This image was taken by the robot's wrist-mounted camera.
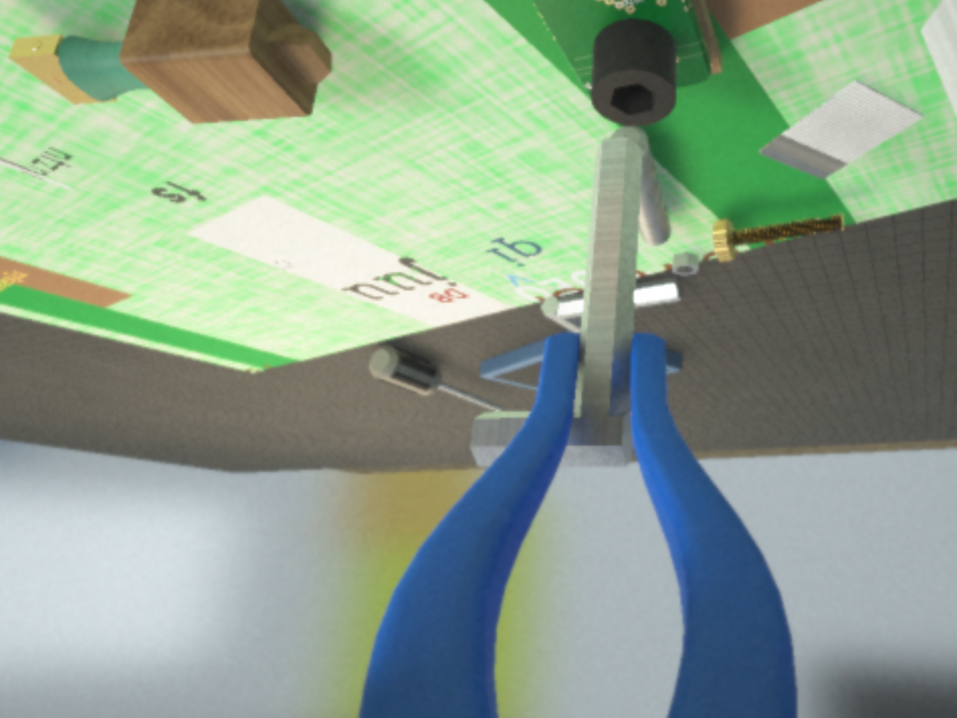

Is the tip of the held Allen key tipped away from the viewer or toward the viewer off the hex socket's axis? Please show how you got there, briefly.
Tip at (619, 149)
50 mm back along its center line: (603, 377)
If it were straight, that would be at (612, 385)
The difference has a component of 6.0 px toward the viewer
At about 1.44 px/mm, that's 6.0 / 1.44 = 4.2 mm
Its rear end leans asin(4.2 / 50) = 5° that way, so its tip points away from the viewer
Final answer: away
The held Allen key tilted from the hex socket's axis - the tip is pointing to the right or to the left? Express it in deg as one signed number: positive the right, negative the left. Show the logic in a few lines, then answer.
Tip at (619, 149)
50 mm back along its center line: (603, 377)
If it were straight, that would be at (612, 385)
The difference has a component of 8.3 px to the left
At about 5.57 px/mm, that's 8.3 / 5.57 = 1.5 mm
Its rear end leans asin(1.5 / 50) = 2° that way, so its tip points to the right
Final answer: 2
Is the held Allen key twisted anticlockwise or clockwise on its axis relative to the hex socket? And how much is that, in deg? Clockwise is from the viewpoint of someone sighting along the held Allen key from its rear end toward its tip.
7° clockwise
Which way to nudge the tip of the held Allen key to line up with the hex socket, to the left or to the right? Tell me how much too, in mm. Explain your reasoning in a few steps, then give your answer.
Tip at (619, 149), hex socket at (633, 99)
Gap along the axis ≈ 13.0 mm
Pushed straight in, it lands at (620, 96)
Its miss has a component of 12.7 px to the left
Scale that way ≈ 4.73 px/mm
Offset = 12.7 / 4.73 = 2.7 mm
Final answer: 2.7 mm right
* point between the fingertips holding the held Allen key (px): (606, 339)
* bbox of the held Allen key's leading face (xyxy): [599, 136, 638, 161]
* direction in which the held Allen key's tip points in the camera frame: [0.05, -0.92, 0.39]
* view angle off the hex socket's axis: 52°
